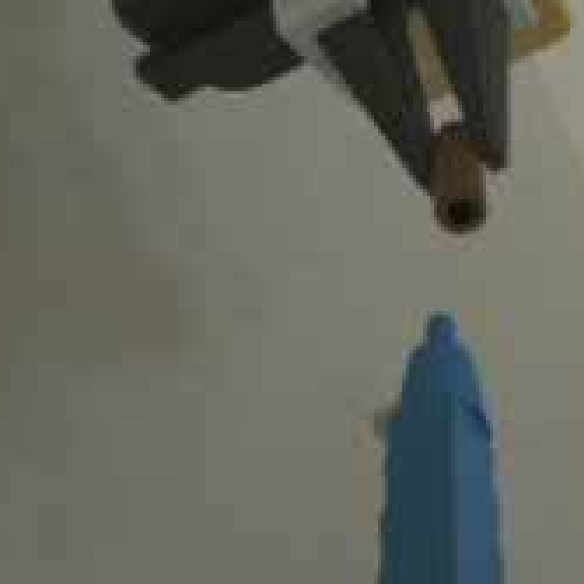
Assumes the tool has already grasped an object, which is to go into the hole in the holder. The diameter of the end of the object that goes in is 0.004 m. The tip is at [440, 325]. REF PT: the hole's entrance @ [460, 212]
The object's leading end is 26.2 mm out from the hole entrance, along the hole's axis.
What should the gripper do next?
Shift the object 3.4 mm right. Then guide it straight in.
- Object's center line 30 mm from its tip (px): [442, 533]
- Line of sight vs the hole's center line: 32 deg
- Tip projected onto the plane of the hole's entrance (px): [439, 212]
